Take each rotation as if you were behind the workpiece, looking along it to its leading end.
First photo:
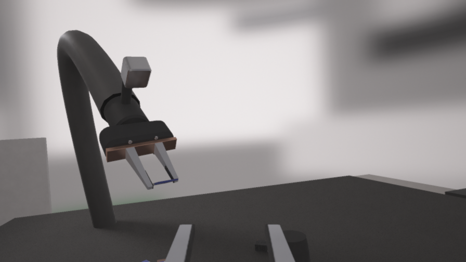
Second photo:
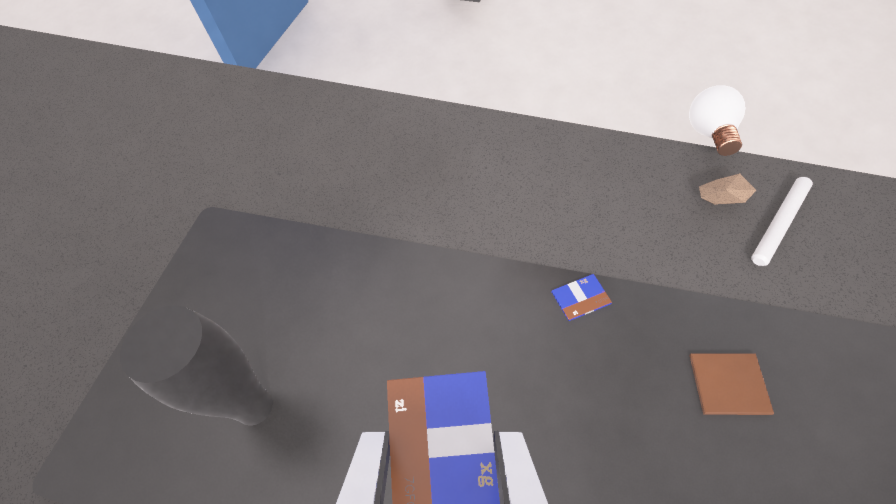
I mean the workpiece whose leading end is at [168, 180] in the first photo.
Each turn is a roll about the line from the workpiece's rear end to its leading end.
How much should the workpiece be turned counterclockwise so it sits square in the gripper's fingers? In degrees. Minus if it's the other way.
-4
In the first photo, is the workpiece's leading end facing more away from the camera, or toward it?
Toward
